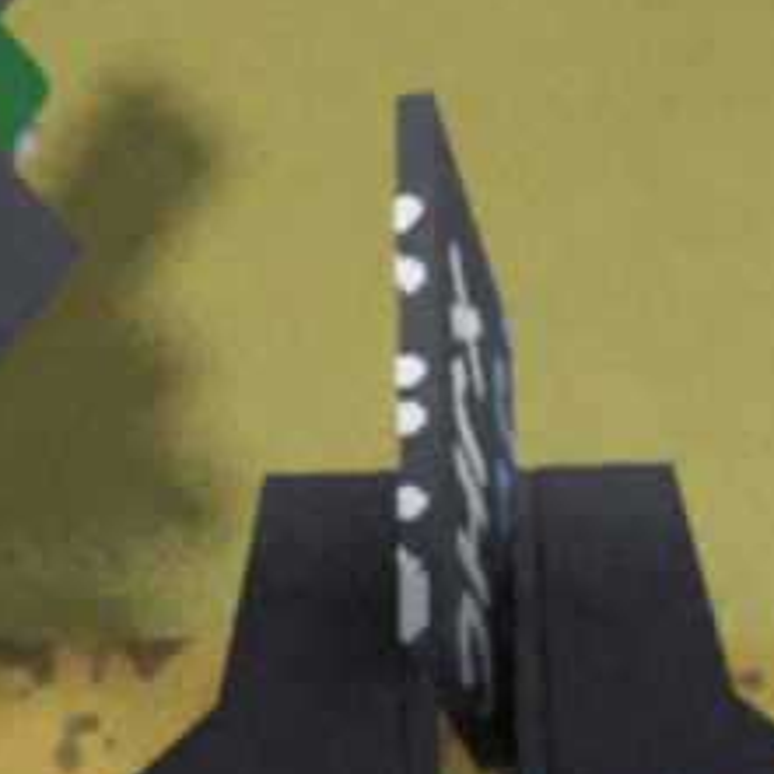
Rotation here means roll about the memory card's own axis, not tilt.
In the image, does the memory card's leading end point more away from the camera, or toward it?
Away
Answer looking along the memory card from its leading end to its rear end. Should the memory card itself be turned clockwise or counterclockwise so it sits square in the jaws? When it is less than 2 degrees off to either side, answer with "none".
Counterclockwise
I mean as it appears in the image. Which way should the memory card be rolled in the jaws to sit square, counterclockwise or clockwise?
Clockwise
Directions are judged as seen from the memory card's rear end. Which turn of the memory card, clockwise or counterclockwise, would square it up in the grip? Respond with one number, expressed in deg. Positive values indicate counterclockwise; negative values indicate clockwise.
-10
